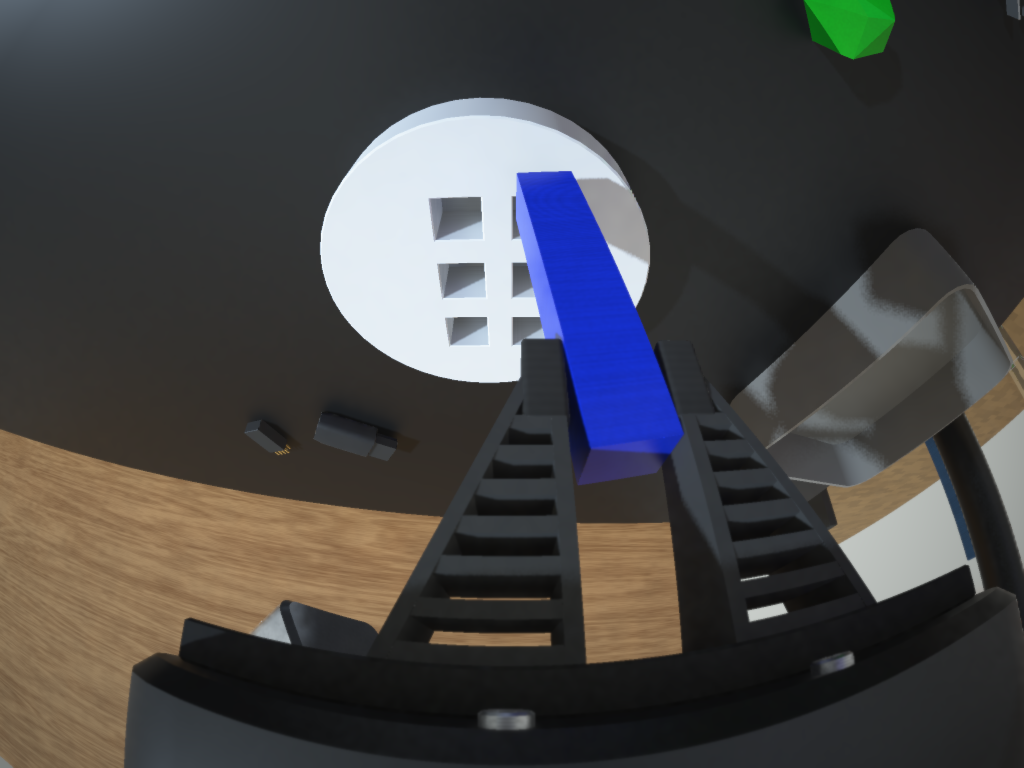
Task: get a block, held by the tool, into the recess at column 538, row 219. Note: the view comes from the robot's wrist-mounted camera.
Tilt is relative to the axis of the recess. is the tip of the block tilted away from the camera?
no

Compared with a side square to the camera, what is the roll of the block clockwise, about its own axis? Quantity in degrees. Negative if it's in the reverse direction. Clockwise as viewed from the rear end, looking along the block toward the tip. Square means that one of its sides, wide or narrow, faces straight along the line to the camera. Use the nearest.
20

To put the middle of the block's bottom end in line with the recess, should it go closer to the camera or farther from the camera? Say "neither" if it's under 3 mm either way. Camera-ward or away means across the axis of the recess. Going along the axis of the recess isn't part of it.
Farther

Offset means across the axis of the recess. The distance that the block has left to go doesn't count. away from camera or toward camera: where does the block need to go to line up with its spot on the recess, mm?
away from camera, 13.2 mm

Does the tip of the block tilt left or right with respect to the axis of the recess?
Left

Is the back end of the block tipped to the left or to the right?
right
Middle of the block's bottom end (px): (542, 194)
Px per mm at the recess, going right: 3.3
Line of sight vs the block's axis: 33°
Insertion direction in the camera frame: [0.00, -0.79, 0.62]
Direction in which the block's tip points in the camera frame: [-0.13, -0.82, 0.56]
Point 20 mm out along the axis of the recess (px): (541, 256)
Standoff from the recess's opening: 9.6 mm
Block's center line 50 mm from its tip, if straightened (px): (557, 323)
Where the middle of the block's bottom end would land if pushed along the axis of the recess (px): (541, 179)
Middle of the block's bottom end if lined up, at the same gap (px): (539, 236)
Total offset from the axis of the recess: 13.3 mm
